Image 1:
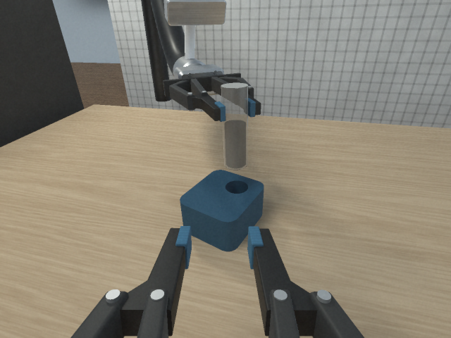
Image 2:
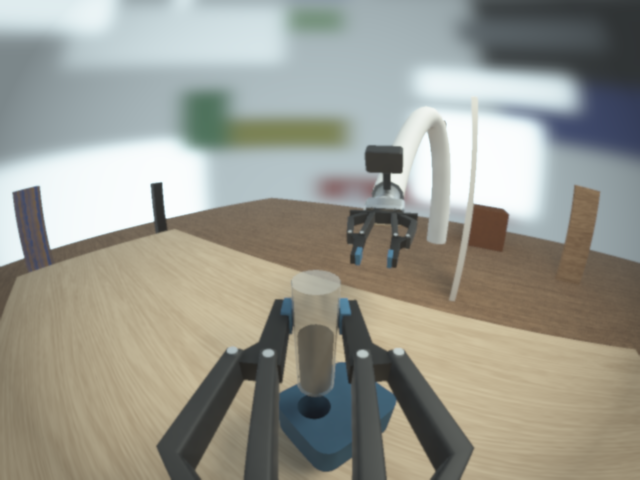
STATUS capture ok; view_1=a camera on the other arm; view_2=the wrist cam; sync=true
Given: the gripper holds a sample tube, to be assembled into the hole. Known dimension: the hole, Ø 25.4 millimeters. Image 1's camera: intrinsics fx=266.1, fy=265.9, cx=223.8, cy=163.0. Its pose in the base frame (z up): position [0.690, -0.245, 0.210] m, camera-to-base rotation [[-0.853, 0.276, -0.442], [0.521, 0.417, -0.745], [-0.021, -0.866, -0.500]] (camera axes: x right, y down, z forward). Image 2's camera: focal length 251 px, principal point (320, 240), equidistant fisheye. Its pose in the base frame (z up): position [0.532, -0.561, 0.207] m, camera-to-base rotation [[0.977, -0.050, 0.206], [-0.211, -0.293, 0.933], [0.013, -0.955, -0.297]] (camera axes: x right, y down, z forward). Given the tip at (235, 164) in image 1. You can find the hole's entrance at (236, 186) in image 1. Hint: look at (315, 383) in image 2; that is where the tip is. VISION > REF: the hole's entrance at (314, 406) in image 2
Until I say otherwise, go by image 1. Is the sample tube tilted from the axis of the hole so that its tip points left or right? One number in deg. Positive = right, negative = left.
1
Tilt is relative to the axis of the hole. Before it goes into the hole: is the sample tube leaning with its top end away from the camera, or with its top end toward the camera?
away
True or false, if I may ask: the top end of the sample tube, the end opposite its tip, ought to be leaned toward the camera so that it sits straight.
True
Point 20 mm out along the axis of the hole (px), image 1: (236, 171)
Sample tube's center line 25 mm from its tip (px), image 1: (235, 143)
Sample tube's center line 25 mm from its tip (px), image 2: (315, 359)
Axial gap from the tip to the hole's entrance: 28.6 mm
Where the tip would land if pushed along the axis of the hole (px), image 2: (315, 405)
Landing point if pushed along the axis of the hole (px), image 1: (235, 187)
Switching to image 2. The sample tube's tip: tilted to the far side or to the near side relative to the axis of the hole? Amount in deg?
Far side, 3°
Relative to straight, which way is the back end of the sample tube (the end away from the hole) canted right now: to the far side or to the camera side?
Camera side
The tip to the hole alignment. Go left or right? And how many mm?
Left, 1.1 mm
